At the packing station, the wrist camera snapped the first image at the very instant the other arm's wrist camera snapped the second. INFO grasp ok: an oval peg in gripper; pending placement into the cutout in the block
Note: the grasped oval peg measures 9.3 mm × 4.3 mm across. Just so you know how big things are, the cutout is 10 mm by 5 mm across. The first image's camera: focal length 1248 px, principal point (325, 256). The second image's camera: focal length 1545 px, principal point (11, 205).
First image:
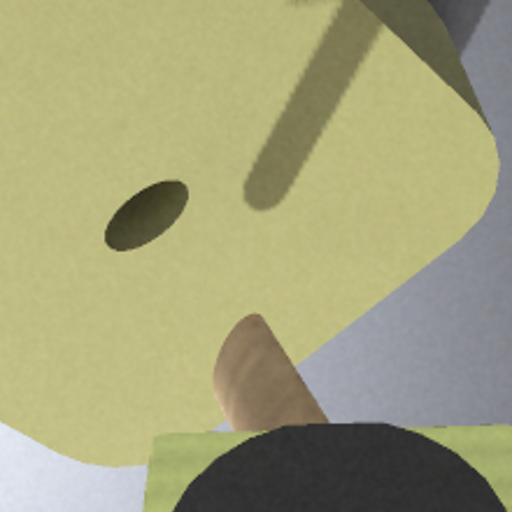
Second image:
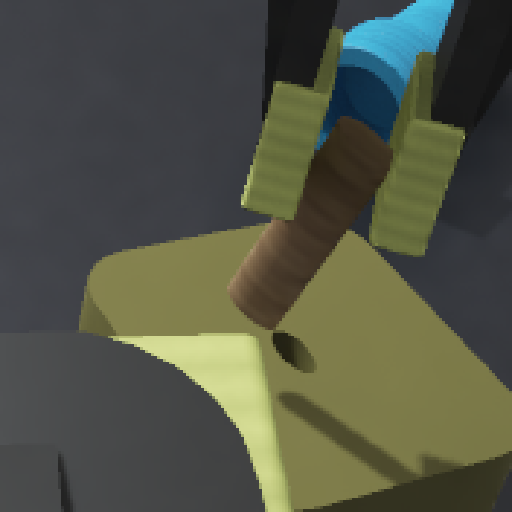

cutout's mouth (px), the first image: (146, 216)
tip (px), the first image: (239, 358)
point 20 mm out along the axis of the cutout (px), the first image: (152, 365)
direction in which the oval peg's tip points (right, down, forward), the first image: [-0.33, -0.41, 0.85]
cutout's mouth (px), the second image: (293, 351)
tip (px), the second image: (251, 306)
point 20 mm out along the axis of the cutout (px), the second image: (325, 250)
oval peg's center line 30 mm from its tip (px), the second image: (338, 183)
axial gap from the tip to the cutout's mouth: 12 mm
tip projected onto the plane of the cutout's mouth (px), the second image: (234, 366)
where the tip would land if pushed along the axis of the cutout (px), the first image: (229, 274)
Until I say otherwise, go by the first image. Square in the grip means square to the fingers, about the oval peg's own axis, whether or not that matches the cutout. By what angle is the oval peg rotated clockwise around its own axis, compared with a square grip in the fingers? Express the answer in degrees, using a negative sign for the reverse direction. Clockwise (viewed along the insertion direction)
26.9
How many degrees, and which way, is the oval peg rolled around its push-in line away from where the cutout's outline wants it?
23.1° counterclockwise.
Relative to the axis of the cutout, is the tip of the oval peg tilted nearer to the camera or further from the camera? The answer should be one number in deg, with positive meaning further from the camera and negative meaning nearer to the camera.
12.6
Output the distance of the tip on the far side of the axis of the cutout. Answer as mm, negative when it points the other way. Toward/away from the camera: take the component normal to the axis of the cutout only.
8
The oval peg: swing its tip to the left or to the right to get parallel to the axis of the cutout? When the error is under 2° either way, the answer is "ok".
right
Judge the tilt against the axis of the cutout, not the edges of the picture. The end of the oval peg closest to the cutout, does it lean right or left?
It leans left.
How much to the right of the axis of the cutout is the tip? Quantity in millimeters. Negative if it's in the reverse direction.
7
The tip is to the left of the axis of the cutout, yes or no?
no
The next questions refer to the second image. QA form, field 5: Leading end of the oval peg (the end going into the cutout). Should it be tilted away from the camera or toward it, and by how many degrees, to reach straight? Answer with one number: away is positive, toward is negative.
-12.0°
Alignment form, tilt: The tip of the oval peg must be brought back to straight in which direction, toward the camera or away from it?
The tip must be brought back 12.0° toward the camera.
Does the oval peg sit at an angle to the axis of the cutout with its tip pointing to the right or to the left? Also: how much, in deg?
left, 12.4°
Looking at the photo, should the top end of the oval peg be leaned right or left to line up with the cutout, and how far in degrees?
Left, 12.4°
